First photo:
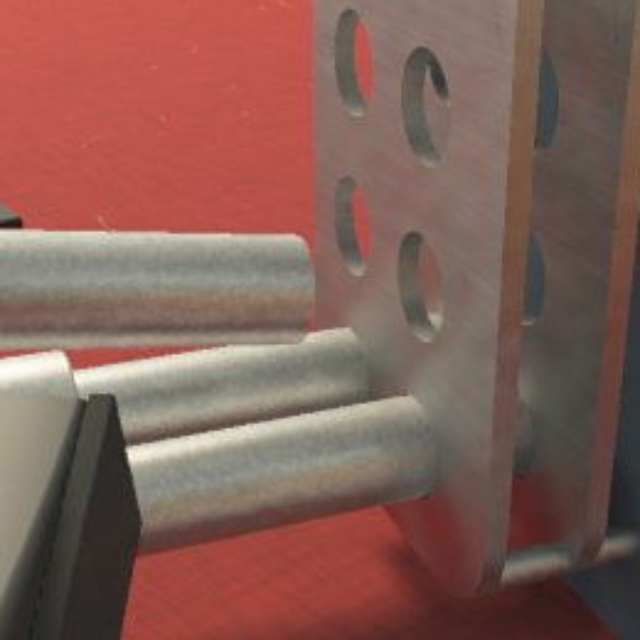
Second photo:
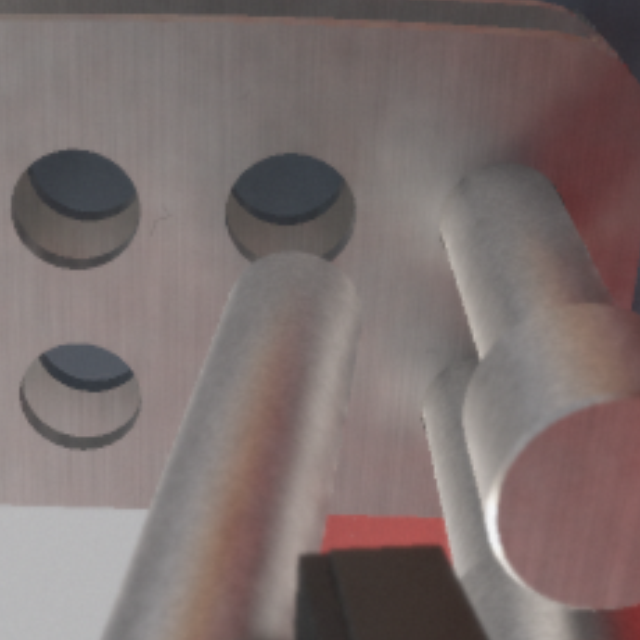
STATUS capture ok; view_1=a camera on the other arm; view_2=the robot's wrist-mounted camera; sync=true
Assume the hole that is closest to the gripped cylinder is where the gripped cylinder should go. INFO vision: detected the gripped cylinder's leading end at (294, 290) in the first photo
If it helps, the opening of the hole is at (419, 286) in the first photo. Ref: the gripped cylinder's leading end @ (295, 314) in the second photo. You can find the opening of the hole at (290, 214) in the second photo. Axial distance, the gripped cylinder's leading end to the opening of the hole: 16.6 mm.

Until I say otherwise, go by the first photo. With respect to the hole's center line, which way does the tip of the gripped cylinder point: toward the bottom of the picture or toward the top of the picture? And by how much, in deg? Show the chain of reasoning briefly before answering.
Tip at (294, 290)
30 mm back along its center line: (76, 290)
If it were straight, that would be at (77, 322)
The difference has a component of 31.5 px toward the top of the picture
At about 7.72 px/mm, that's 31.5 / 7.72 = 4.1 mm
Its back end leans asin(4.1 / 30) = 8° that way, so its tip points toward the bottom of the picture
So: 8° down

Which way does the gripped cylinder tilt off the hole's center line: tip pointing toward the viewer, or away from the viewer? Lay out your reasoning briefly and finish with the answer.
If it were straight, the gripped cylinder would be seen about 73° from end-on
It's seen about 69° from end-on
Its back end leans 73 - 69 = 4° toward the viewer, so its tip points away from the viewer
So: away

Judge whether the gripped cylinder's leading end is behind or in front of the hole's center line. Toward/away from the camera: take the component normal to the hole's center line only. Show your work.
The first photo: tip at (294, 290), hole at (419, 286)
The second photo: tip at (295, 314), hole at (290, 214)
Let g be the gap along the axis, d the offset away from the first photo's camera, and s the offset downward in the first photo
s ≈ -2.0 mm
In the first photo it looks 17.2 mm out along the axis: 0.92 g + 0.39 d = 17.2
In the second photo it looks 11.1 mm out along the axis: 0.37 g + 0.88 d - 0.28 s = 11.1
Solving: g = 16.6 mm, d = 5.0 mm
So: behind

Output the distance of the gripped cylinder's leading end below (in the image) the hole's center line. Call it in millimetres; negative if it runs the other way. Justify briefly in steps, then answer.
Tip at (294, 290), hole at (419, 286)
Gap along the axis ≈ 16.6 mm
Pushed straight in, it lands at (404, 274)
Its miss has a component of 14.4 px toward the top of the picture
Scale that way ≈ 7.05 px/mm
Offset = 14.4 / 7.05 = 2.0 mm
So: -2.0

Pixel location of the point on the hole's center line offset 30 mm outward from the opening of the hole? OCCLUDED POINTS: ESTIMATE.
(212, 318)

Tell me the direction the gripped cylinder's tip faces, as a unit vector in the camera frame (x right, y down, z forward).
[0.90, -0.01, 0.44]

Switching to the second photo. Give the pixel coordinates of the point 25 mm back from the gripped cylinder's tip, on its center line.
(264, 424)

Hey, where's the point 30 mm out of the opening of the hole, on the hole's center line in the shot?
(300, 325)

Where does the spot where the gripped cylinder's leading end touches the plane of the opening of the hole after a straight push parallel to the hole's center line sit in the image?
(290, 254)

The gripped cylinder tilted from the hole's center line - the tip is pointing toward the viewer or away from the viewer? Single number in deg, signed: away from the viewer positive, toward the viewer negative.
1

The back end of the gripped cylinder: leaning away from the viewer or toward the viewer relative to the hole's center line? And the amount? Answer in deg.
1° toward
